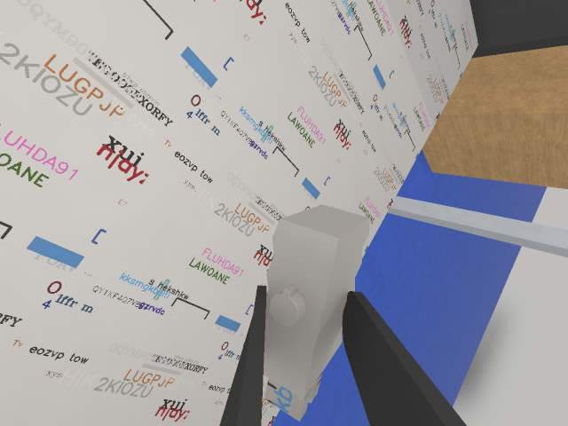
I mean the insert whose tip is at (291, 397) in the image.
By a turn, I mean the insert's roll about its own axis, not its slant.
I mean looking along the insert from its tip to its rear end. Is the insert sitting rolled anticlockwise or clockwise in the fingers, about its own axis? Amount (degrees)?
32° anticlockwise
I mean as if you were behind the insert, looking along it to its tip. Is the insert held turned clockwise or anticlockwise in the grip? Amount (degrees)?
32° clockwise
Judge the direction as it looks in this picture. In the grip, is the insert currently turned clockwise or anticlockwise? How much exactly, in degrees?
32° clockwise
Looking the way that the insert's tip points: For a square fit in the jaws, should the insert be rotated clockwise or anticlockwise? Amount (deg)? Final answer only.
32° anticlockwise
